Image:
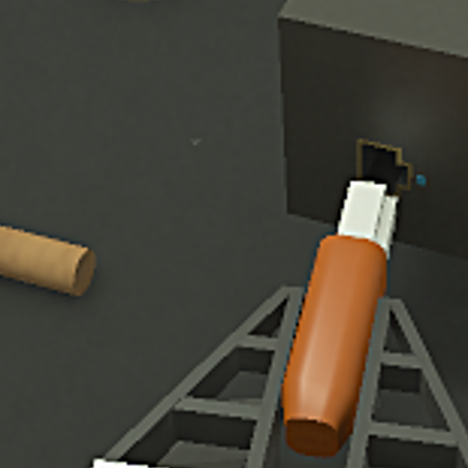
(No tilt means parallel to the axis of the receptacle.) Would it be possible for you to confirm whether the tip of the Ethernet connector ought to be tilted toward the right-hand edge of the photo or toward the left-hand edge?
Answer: It ought to be tilted toward the right-hand edge.

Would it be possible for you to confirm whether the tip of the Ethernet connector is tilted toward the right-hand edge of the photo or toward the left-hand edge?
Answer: It is tilted toward the left-hand edge.

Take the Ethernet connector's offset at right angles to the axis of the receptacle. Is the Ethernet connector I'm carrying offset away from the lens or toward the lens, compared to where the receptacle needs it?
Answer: It's offset away from the lens.

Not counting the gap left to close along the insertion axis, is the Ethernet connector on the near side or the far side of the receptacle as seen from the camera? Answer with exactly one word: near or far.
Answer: far
